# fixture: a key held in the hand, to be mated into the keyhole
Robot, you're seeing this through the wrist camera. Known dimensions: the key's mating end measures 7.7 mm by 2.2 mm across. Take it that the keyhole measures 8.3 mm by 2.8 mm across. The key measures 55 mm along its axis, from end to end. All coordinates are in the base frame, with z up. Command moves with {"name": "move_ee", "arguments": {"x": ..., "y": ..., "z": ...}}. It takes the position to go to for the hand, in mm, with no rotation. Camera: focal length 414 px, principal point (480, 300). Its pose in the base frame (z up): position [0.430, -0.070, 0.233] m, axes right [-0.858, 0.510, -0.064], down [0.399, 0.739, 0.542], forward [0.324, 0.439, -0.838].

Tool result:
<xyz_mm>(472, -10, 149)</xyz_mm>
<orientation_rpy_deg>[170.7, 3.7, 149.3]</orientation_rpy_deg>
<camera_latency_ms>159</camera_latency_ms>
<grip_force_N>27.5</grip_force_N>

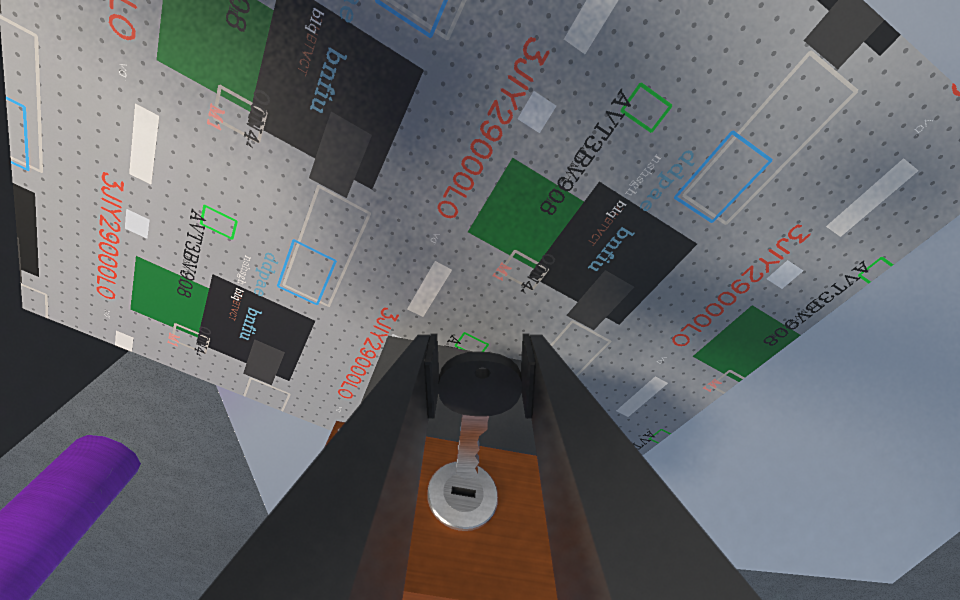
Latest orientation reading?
[170.7, 3.7, 149.3]
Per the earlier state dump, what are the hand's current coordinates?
(472, -10, 149)
